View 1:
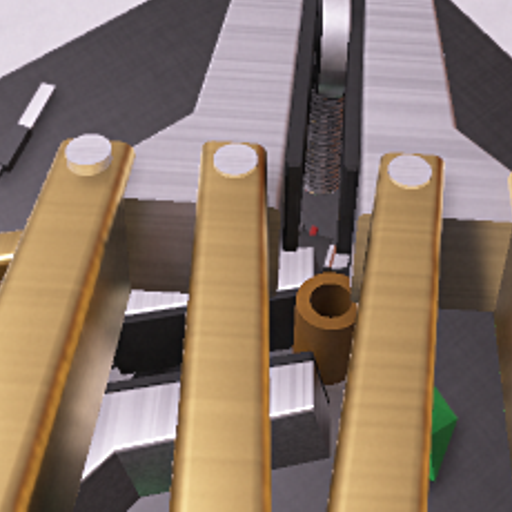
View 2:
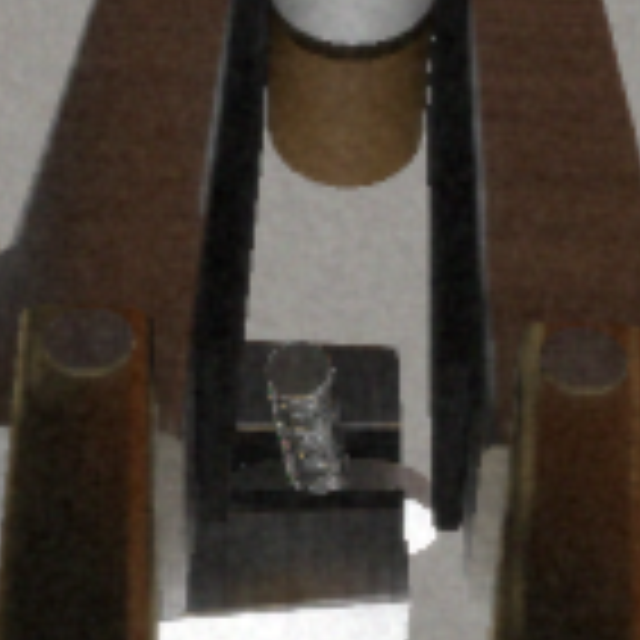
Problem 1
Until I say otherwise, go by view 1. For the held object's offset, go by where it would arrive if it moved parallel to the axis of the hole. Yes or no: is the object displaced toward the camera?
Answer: Yes
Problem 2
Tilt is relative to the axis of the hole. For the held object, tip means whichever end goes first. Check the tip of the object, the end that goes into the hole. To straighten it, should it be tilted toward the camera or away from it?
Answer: Away from it
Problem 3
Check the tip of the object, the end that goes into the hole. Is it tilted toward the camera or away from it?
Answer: Toward the camera
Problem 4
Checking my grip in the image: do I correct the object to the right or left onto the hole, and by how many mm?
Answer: Right, 3.1 mm
